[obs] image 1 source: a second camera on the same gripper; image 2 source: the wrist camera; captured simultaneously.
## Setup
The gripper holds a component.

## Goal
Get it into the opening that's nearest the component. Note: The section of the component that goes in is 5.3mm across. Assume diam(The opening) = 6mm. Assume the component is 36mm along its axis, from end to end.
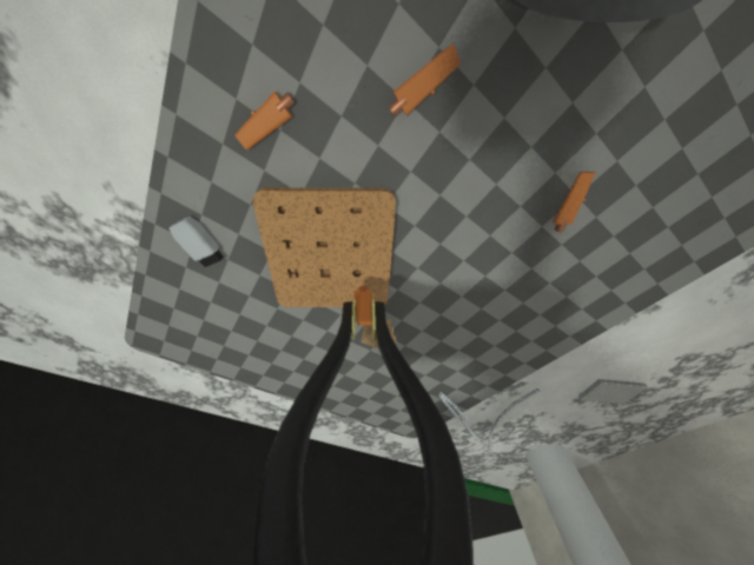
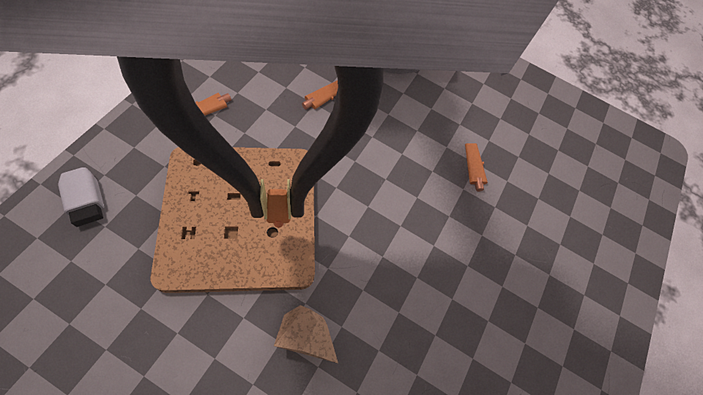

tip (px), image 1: (362, 288)
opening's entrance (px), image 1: (356, 273)
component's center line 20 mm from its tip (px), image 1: (363, 306)
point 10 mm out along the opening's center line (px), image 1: (356, 281)
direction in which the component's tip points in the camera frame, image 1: [-0.03, -0.60, 0.80]
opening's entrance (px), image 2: (272, 232)
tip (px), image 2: (278, 223)
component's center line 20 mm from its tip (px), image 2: (277, 207)
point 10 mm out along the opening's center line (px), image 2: (271, 226)
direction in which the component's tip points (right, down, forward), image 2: [-0.15, 0.45, 0.88]
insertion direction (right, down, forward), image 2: [-0.13, 0.42, 0.90]
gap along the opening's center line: 16.8 mm
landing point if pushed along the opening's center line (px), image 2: (279, 234)
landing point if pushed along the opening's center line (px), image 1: (362, 274)

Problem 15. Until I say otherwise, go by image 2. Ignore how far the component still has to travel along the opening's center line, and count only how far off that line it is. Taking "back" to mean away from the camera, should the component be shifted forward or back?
back

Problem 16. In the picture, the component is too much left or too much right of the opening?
Too much right

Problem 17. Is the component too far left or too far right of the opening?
right

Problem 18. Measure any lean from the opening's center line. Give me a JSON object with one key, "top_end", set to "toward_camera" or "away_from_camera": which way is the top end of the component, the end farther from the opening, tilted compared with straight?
{"top_end": "away_from_camera"}

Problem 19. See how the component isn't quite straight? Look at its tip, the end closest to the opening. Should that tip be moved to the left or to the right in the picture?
Right

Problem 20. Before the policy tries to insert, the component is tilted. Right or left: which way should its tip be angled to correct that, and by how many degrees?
Right, 2 degrees

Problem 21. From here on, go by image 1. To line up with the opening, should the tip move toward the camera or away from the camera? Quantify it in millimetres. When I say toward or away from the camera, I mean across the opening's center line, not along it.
1.1 mm toward
